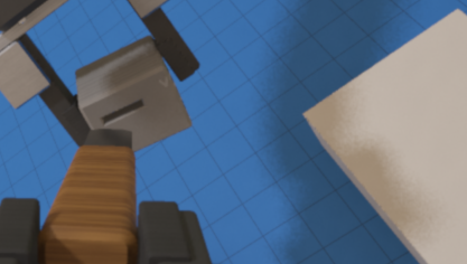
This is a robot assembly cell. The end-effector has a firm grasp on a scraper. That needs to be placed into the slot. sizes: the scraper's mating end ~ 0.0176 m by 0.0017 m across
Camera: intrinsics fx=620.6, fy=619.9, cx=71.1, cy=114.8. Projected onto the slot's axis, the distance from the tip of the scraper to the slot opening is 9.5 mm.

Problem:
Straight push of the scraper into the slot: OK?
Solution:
Not yet. Swing the scraper's tail end 3° to the right and 22° away from the viewer, pivoting on its tip. Roll it 28° anticlockwise, as seen from its tail end. Shift the scraper 6.5 mm to the right and 1.8 mm toward the viewer. Then push it straight in.
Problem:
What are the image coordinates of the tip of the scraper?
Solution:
[111, 129]
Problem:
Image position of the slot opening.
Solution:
[123, 112]
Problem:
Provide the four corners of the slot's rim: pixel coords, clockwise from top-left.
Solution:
[101, 118], [141, 100], [144, 106], [104, 124]
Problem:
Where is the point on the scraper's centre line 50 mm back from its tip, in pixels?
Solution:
[106, 152]
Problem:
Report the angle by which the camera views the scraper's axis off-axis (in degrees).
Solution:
9°
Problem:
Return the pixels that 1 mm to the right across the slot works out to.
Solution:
2.3
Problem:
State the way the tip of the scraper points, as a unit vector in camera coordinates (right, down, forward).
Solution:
[0.10, -0.14, 0.99]
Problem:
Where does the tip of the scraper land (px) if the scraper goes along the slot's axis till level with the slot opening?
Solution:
[109, 119]
